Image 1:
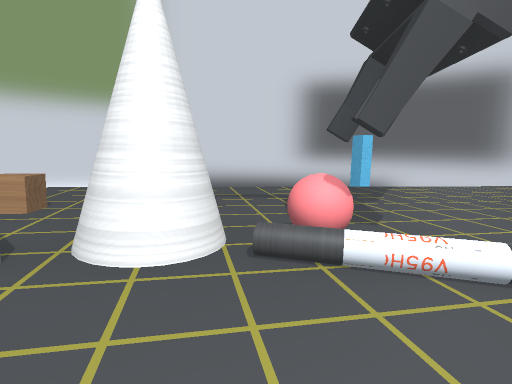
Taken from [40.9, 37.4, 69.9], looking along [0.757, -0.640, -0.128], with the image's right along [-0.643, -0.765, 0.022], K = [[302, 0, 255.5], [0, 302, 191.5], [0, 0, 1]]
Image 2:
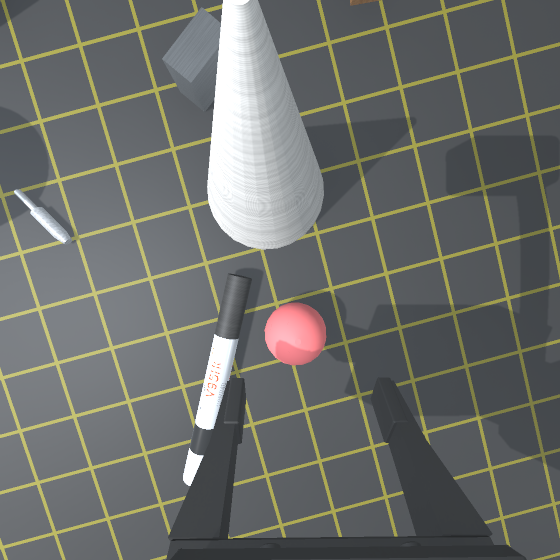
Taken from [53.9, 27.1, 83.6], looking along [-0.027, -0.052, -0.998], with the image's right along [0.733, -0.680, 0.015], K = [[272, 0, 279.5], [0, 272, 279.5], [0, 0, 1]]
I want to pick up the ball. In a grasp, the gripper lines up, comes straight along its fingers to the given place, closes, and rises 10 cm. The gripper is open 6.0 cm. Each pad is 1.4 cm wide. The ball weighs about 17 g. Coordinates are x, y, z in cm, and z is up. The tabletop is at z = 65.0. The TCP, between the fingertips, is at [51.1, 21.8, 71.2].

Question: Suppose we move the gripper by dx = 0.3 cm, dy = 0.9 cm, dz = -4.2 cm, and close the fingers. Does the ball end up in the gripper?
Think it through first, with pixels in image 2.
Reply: Open fingertips: [247, 343] and [343, 343]
Their height above the table: 2.0 cm
Way in: clear.
The fingers overlap it by 1.5 cm from their tips.
Width at the pads: 3.6 cm
Once gripped, the pads press on it about 15° from head-on.
Weight: about 17 g
Center of mass: [295, 333]
The pads can hold that.
Answer: Yes

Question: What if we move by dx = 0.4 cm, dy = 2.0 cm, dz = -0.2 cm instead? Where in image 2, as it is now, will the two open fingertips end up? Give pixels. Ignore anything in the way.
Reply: [222, 350] and [349, 350]

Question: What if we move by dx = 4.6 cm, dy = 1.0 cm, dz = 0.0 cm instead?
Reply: [302, 305] and [431, 306]

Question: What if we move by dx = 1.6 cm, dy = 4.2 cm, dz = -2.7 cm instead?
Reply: [219, 293] and [327, 293]

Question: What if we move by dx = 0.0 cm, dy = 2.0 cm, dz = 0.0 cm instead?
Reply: [215, 357] and [344, 357]
